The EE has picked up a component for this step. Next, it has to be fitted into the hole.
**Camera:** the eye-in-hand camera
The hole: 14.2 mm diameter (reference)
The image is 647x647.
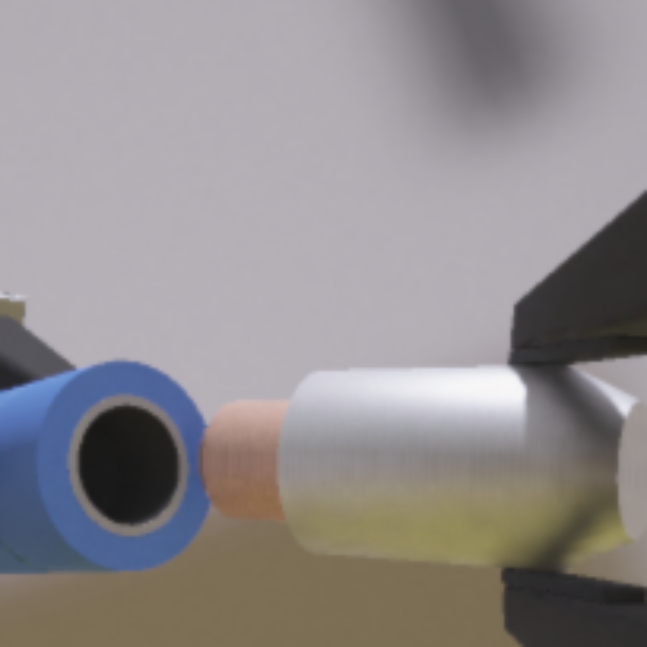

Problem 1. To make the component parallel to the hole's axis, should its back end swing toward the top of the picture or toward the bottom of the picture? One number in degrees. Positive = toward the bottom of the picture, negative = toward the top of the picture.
-8
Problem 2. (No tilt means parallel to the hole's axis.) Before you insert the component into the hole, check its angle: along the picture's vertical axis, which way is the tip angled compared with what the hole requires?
Up
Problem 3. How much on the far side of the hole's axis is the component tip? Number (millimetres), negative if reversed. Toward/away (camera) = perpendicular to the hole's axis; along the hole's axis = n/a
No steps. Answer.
+11.4
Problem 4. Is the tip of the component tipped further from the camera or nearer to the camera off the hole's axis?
nearer
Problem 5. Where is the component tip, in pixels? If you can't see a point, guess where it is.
(220, 459)
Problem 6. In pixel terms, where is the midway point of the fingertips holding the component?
(523, 467)
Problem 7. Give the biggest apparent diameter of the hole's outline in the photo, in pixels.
121
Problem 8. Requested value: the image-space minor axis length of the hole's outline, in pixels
102
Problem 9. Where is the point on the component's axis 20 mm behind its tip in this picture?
(372, 463)
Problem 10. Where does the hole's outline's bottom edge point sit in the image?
(139, 525)
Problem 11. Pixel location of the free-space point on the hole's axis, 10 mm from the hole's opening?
(178, 457)
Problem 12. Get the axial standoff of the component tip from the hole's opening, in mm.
2.3
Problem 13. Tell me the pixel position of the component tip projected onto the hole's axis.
(140, 463)
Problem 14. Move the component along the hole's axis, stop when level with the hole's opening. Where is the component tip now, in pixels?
(208, 461)
